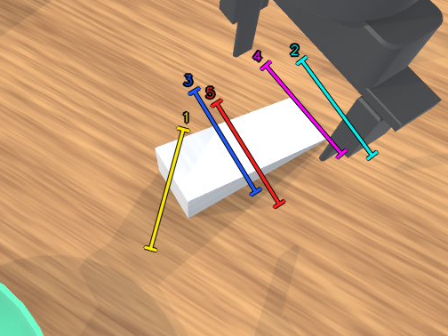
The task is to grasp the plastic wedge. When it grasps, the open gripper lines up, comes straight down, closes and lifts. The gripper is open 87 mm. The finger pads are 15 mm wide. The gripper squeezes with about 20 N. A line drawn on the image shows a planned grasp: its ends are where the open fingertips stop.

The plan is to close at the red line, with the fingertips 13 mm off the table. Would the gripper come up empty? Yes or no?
No
